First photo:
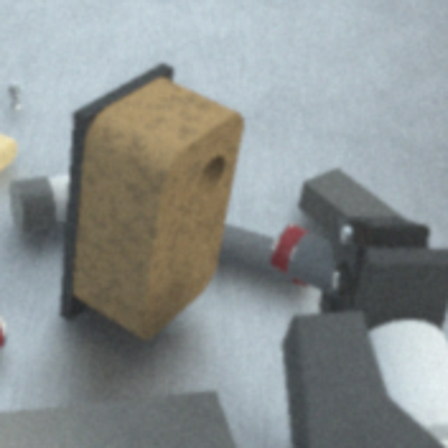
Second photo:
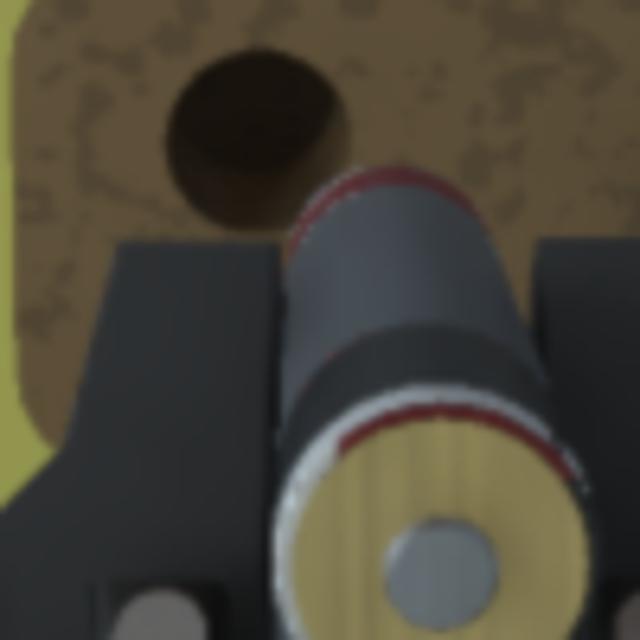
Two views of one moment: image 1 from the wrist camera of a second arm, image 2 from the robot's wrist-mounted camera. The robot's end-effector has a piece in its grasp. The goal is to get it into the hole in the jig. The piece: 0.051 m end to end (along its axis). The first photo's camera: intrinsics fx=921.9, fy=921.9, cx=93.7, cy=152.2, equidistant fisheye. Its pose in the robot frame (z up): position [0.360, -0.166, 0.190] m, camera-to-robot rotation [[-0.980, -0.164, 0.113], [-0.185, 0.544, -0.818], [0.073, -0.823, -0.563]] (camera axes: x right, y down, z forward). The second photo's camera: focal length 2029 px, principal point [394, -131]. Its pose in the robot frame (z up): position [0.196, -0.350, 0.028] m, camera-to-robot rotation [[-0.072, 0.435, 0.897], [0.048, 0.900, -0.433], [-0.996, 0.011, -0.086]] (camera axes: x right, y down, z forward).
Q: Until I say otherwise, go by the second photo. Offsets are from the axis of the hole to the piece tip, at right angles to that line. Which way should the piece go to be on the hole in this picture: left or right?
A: left

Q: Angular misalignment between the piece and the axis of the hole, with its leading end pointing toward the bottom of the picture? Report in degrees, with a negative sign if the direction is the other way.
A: 0

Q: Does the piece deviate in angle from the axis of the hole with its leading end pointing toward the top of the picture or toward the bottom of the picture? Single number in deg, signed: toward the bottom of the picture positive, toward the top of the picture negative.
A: 0

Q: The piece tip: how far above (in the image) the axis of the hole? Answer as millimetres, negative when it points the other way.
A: -2.9

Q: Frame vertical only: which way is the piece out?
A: Toward the bottom

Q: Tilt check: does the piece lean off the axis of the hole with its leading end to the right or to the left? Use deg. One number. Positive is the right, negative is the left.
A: +2

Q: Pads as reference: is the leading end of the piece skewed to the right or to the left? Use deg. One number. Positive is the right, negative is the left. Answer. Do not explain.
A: -3
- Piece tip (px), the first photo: [281, 244]
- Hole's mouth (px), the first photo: [211, 177]
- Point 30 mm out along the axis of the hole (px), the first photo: [292, 219]
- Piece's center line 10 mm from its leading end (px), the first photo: [309, 258]
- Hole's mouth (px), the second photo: [258, 141]
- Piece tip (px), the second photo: [391, 267]
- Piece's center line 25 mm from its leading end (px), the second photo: [410, 383]
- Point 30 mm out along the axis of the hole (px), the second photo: [267, 230]
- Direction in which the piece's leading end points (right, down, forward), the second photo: [-0.04, -0.06, 1.00]
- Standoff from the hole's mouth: 29.6 mm
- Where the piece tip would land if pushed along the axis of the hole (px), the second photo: [361, 174]
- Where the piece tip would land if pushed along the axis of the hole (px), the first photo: [202, 202]

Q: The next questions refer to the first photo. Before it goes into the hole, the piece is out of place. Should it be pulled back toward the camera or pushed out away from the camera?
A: Pulled back

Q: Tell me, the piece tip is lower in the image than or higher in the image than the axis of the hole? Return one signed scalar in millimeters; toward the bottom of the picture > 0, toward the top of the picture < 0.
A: +8.4

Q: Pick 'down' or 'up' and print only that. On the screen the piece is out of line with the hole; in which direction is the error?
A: down
